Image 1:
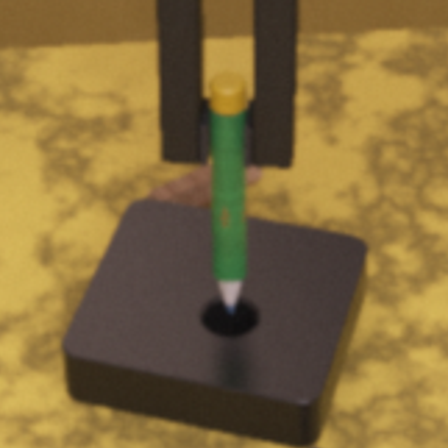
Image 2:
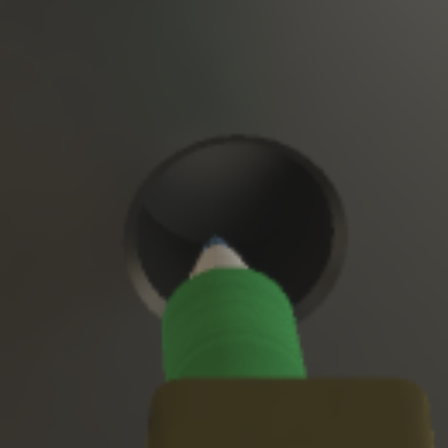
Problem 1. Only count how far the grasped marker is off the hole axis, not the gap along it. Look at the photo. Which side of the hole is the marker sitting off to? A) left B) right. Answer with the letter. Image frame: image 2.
A
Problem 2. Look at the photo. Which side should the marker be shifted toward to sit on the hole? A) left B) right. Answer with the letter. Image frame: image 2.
B
